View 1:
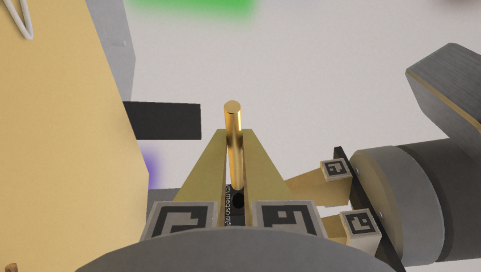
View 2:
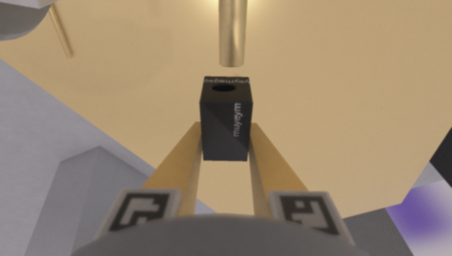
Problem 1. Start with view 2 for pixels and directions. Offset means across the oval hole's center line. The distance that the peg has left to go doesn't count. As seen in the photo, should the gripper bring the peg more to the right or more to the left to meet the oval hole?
It should bring it more to the left.
